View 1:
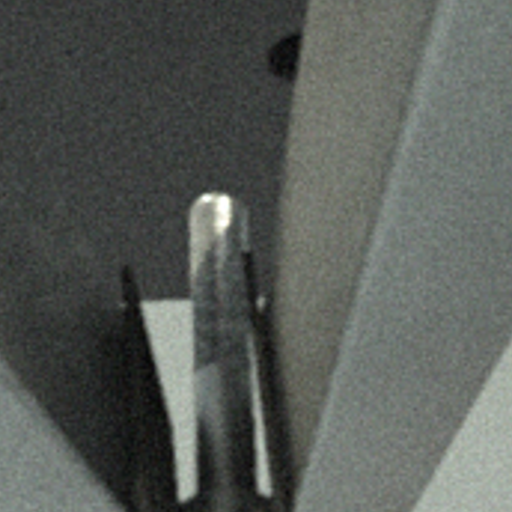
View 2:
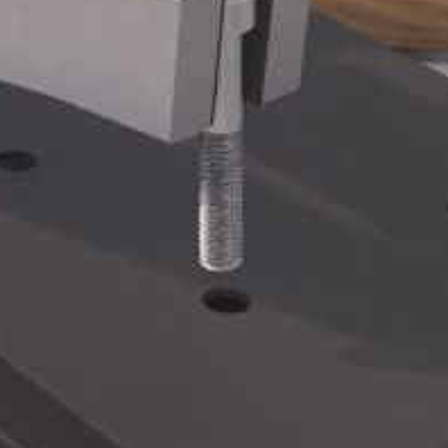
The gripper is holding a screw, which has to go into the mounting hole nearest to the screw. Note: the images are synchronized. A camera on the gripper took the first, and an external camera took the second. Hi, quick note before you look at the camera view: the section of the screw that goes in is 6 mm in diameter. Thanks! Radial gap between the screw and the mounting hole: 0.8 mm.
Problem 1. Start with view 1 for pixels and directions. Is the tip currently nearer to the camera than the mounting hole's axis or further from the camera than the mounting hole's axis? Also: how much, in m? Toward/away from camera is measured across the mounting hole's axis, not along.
further, 0.0063 m
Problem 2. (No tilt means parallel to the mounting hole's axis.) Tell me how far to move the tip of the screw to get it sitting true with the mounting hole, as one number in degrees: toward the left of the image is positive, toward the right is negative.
3.4°
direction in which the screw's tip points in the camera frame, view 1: [-0.05, -0.84, 0.54]
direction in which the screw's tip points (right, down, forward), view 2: [0.01, 0.83, 0.56]
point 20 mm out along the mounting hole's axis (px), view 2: x=238, y=181
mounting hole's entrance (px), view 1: x=302, y=57
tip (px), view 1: x=218, y=210
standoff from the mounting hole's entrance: 0.0137 m
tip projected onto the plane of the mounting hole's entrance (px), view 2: x=212, y=344
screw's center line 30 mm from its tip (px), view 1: x=225, y=456
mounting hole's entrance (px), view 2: x=226, y=300
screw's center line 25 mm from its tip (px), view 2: x=219, y=98
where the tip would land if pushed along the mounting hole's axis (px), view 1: x=206, y=111
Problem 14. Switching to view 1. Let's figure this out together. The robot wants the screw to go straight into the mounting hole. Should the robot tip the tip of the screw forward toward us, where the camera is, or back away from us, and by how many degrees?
Forward toward us, 3.8 degrees.
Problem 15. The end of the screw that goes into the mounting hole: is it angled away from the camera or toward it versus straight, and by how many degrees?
Away from the camera, 3.8°
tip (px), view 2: x=220, y=261
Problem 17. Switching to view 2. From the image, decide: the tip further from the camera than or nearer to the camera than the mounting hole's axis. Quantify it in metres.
nearer, 0.0126 m
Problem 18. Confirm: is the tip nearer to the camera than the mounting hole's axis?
yes
